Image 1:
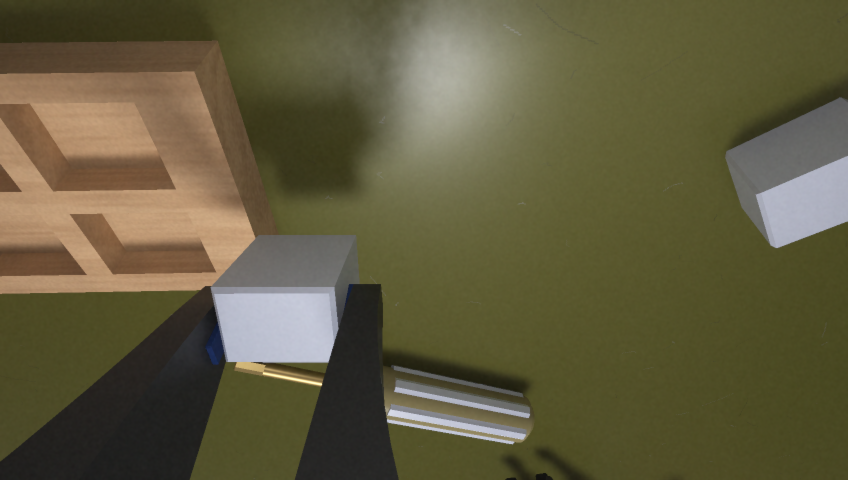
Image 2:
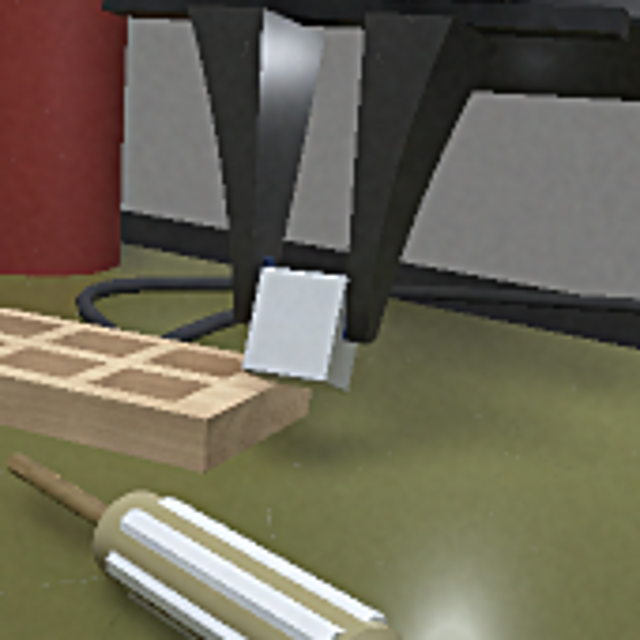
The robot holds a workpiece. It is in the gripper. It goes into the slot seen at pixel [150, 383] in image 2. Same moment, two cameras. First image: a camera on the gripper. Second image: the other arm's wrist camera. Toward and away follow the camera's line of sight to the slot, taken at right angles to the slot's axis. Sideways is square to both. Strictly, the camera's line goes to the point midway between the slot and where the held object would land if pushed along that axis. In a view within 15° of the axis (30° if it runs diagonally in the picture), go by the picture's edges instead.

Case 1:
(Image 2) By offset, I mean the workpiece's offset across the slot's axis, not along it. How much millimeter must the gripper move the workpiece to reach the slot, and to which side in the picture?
38.0 mm to the left
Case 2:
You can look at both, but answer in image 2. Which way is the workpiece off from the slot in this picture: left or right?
right
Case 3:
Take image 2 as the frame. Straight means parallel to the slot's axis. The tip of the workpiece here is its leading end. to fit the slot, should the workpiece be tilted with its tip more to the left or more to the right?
right
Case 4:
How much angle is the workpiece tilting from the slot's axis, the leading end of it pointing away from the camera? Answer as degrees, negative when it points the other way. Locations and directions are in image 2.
-20.4
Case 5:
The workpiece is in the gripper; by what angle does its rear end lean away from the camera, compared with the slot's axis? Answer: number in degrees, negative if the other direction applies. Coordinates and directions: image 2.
20.4
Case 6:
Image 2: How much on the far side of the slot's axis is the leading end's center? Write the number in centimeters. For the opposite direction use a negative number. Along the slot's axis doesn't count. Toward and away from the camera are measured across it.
-1.99
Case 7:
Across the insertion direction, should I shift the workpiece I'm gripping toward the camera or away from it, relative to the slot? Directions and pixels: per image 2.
I should shift it away from the camera.
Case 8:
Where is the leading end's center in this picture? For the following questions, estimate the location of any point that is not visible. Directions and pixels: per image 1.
x=311, y=265
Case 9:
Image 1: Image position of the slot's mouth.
x=147, y=245
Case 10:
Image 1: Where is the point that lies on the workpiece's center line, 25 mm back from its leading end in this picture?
x=280, y=322
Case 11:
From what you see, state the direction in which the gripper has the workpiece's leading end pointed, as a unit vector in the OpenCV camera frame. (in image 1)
[0.01, -0.38, 0.92]
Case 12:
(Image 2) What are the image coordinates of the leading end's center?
x=294, y=383
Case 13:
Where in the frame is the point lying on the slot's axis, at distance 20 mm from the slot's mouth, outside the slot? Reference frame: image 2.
x=153, y=311
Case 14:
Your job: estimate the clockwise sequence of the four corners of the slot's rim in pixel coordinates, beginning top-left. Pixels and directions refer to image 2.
x=86, y=383, x=129, y=366, x=214, y=384, x=174, y=402
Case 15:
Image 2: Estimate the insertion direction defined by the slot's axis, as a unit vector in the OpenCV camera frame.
[-0.05, 0.92, 0.38]
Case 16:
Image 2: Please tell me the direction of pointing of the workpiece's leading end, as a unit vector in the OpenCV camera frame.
[-0.20, 0.98, 0.03]
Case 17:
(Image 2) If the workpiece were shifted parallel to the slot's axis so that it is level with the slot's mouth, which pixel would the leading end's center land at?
x=292, y=413
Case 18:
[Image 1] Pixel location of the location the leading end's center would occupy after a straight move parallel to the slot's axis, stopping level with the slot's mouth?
x=316, y=242
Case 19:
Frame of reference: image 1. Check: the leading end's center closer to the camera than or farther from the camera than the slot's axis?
Closer
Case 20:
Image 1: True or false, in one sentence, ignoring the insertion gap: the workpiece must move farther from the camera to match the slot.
True, it must move farther from the camera.
